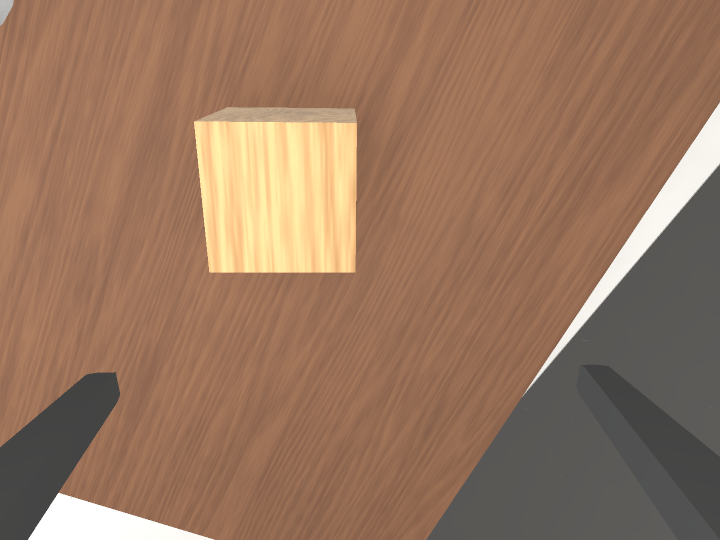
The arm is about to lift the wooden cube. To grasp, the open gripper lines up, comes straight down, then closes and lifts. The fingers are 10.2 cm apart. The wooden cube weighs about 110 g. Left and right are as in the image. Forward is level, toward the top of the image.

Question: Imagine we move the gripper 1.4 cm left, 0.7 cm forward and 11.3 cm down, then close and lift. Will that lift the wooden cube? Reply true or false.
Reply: true

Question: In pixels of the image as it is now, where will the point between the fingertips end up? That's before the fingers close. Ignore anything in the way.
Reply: (315, 212)

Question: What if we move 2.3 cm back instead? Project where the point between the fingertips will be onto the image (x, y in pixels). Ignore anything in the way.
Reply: (350, 460)

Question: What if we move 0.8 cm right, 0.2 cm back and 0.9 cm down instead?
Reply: (384, 363)

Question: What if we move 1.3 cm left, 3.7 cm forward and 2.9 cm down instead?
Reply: (293, 187)
